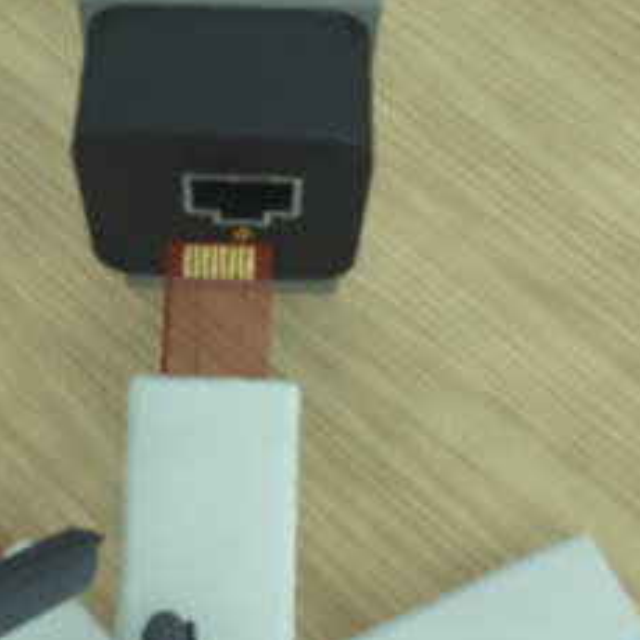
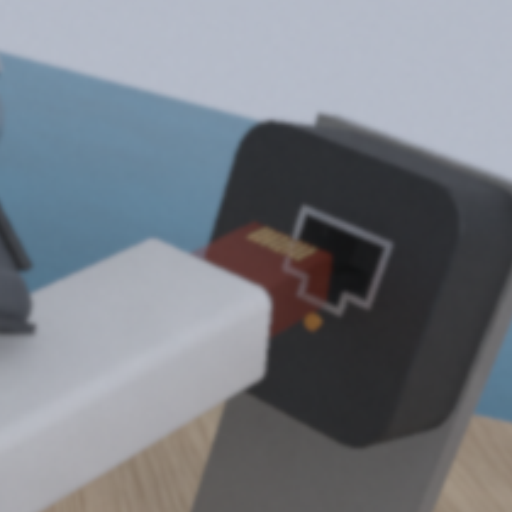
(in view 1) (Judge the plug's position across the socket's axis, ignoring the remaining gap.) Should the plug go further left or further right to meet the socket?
right
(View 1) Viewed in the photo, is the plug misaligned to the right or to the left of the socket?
Left
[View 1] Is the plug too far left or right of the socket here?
left
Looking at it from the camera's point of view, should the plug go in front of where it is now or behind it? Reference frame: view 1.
front
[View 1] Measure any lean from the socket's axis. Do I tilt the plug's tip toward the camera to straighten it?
No.
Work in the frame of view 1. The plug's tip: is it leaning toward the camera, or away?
toward
